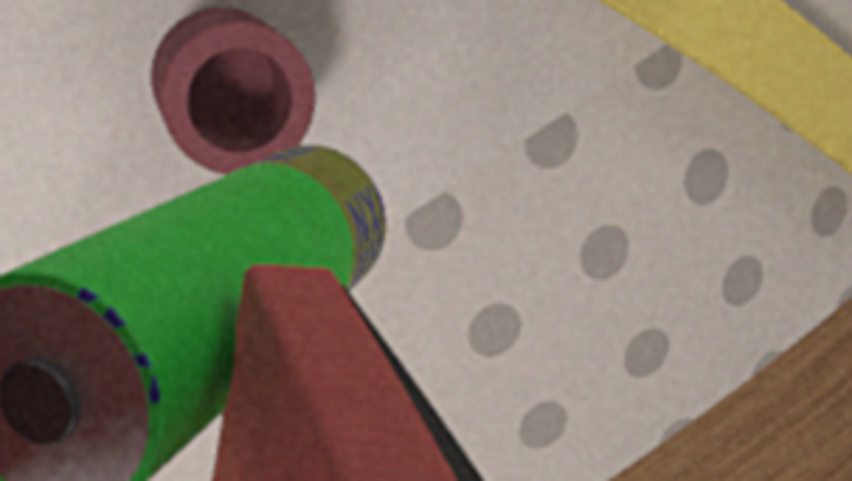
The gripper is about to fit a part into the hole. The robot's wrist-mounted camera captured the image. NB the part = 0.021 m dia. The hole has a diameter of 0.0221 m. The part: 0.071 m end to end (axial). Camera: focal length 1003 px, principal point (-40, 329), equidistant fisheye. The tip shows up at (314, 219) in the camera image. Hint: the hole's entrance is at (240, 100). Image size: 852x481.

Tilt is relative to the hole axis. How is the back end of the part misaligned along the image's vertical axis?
Tilted up
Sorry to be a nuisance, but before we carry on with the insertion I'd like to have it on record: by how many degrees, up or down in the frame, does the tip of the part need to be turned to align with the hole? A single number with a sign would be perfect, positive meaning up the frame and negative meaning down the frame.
+3°
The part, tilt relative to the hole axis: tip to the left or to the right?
Right
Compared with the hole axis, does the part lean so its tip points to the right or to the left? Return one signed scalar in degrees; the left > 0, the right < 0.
-32
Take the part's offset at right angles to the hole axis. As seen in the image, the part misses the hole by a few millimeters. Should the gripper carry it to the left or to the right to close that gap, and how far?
To the right, 2.0 mm
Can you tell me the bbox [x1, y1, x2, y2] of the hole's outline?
[187, 48, 292, 152]
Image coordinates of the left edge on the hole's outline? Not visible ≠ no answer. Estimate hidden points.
(186, 97)
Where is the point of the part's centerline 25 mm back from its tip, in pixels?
(250, 262)
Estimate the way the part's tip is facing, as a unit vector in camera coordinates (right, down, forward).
[0.60, -0.30, 0.74]
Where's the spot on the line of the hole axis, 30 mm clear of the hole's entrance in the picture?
(270, 139)
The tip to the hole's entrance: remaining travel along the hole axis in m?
0.0703 m
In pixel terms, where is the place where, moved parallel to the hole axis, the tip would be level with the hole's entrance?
(230, 103)
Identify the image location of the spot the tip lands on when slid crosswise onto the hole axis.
(328, 215)
